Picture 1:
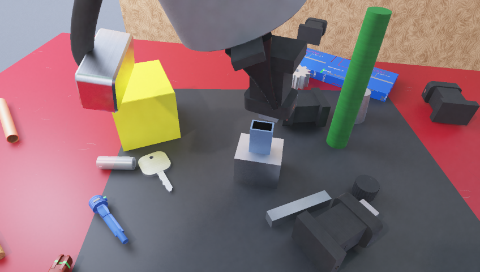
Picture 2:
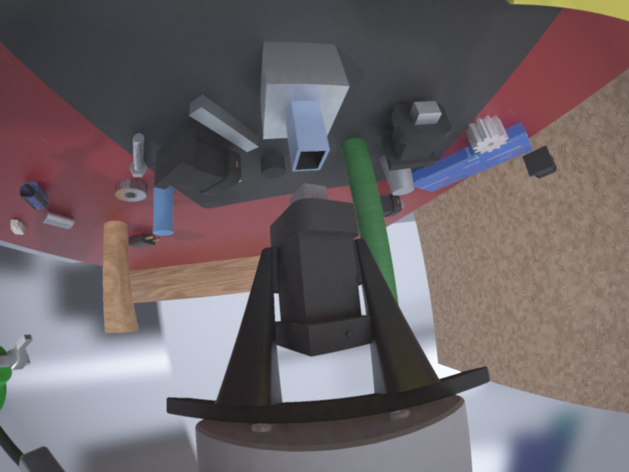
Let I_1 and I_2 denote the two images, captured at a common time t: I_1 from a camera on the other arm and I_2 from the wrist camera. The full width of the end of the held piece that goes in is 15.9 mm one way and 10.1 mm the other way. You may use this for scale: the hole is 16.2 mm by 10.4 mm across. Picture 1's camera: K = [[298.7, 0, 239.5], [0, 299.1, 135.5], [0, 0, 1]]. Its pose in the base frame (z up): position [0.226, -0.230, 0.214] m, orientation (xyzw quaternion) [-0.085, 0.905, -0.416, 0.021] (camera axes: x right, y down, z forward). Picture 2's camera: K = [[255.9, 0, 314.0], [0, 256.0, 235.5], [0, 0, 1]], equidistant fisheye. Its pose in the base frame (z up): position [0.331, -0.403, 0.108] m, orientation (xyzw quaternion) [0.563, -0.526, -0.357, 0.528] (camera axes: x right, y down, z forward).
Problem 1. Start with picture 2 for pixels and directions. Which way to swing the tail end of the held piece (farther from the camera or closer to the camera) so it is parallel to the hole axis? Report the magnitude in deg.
Farther, 4°
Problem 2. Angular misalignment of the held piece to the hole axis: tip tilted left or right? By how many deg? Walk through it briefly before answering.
Tip at (306, 192)
50 mm back along its center line: (318, 312)
If it were straight, that would be at (325, 311)
The difference has a component of 7.3 px left
At about 2.56 px/mm, that's 7.3 / 2.56 = 2.9 mm
Its tail end leans asin(2.9 / 50) = 3° that way, so its tip points right
=> Right, 3°
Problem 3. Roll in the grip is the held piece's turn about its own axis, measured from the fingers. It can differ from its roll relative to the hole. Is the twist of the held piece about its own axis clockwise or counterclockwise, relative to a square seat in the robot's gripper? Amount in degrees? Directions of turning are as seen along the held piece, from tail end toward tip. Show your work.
Across its tip, its midline runs from (296, 191) to (316, 193)
Square in the fingers, that would run from (295, 193) to (318, 191)
So it's rolled about 28° clockwise
=> Clockwise, 28°
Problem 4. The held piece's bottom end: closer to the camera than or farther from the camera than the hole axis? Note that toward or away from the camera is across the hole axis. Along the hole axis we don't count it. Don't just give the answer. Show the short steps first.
Picture 2: tip at (306, 192), hole at (309, 160)
Picture 1: tip at (269, 116), hole at (262, 125)
Let g be the gap along the axis, d the offset away from picture 2's camera, and s the offset to the right in picture 2
s ≈ -3.4 mm
In picture 2 it looks 13.1 mm out along the axis: 0.89 g + 0.46 d + 0.01 s = 13.1
In picture 1 it looks 5.3 mm across the axis (right is positive): 0.98 d - 0.19 s = 5.3
Solving: g = 12.3 mm, d = 4.7 mm
=> Farther
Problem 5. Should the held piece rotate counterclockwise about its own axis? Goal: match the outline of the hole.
Yes
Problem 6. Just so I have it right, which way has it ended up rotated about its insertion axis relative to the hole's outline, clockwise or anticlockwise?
Clockwise
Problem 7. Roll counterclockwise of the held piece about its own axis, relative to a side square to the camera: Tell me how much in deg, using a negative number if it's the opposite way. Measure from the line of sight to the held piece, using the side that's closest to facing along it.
-28
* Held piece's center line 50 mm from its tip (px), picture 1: (272, 61)
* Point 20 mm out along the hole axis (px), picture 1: (264, 106)
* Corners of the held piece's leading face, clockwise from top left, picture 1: (263, 110), (280, 115), (276, 122), (258, 117)
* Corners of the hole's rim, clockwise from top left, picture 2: (300, 151), (326, 150), (317, 168), (295, 170)
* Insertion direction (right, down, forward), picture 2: [-0.15, -0.97, 0.19]
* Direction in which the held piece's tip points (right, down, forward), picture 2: [-0.09, -0.96, 0.26]
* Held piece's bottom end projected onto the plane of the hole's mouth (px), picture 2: (302, 166)
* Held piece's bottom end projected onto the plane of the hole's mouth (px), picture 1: (268, 128)
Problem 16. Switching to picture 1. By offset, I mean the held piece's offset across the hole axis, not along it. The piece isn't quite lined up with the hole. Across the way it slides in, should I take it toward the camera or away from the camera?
away
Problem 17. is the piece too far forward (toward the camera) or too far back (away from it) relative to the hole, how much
too far forward, 2.4 mm
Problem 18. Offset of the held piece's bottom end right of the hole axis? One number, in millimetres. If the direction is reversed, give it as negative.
5.3
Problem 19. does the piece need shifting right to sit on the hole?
no
